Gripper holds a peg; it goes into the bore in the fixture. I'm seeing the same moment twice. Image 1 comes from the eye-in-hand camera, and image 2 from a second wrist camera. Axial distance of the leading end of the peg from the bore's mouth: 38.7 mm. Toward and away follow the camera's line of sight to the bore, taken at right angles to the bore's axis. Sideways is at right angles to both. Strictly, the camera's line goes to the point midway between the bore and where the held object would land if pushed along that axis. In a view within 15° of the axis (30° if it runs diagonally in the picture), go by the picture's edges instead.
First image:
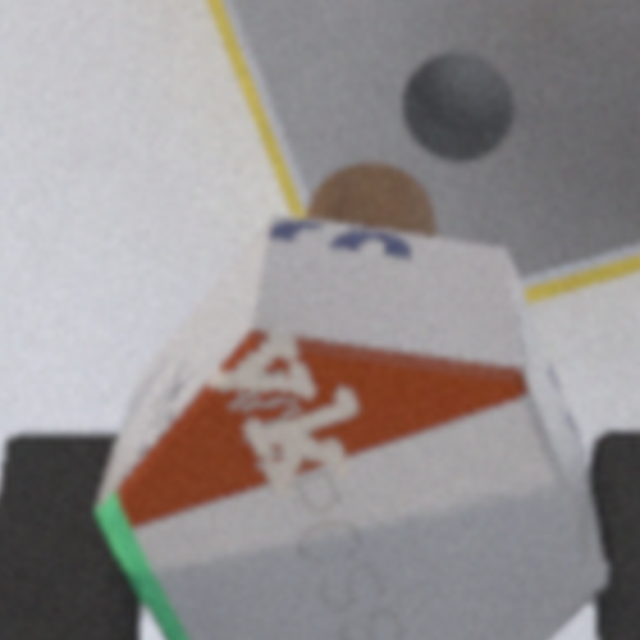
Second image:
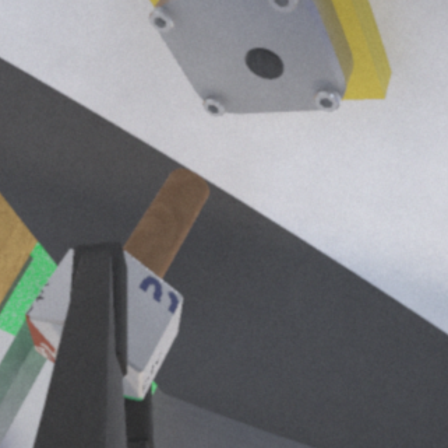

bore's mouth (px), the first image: [457, 107]
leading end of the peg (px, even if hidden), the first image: [370, 219]
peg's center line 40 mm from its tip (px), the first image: [355, 511]
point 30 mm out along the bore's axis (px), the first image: [393, 216]
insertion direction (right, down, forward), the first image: [0.14, -0.30, 0.94]
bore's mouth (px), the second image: [264, 63]
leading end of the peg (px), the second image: [190, 182]
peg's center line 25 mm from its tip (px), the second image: [135, 274]
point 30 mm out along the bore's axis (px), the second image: [218, 154]
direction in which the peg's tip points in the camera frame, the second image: [0.43, -0.69, 0.58]
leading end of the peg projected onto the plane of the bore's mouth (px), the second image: [253, 61]
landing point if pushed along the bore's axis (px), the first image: [459, 78]

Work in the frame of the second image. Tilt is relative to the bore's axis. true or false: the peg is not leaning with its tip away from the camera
false

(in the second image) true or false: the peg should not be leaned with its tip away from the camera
true

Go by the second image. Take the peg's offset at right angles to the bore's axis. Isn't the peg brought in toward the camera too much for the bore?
No

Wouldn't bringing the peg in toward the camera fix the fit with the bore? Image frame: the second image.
Yes

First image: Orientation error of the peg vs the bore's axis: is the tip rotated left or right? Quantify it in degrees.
left, 10°
